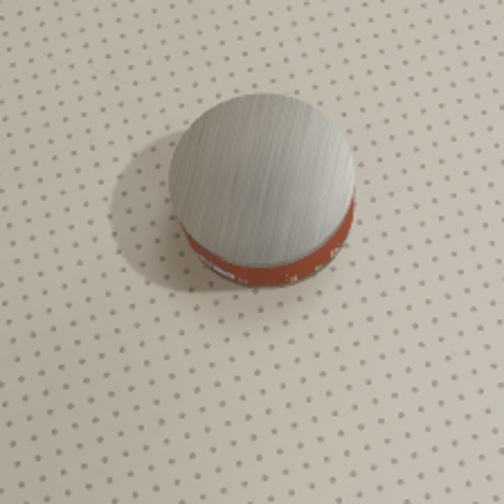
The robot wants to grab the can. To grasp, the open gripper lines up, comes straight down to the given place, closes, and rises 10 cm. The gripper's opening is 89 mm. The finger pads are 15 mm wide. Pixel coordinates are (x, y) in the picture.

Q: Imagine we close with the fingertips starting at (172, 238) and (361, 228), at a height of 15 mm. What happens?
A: It's held firmly, and lifts cleanly.
